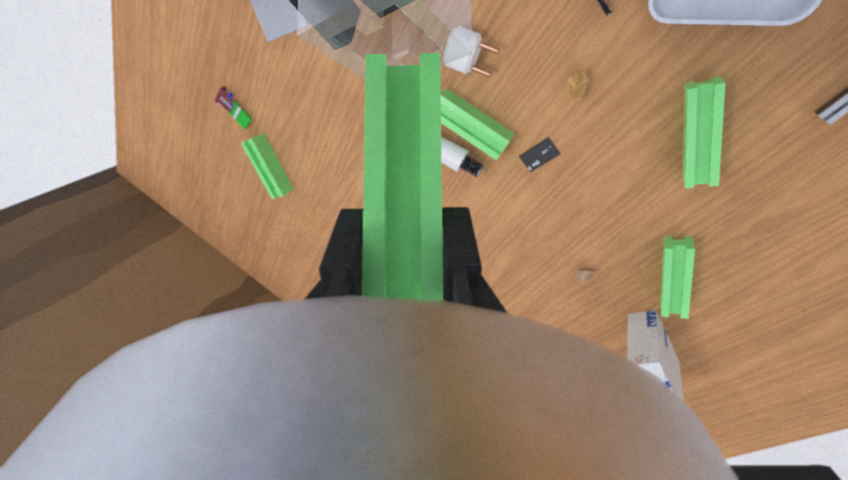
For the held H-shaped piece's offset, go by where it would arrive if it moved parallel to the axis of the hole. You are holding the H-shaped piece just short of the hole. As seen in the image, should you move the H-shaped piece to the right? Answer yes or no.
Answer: No

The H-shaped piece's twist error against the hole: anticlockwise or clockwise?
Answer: The twist error is clockwise.

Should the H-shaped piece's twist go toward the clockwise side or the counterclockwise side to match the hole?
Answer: counterclockwise
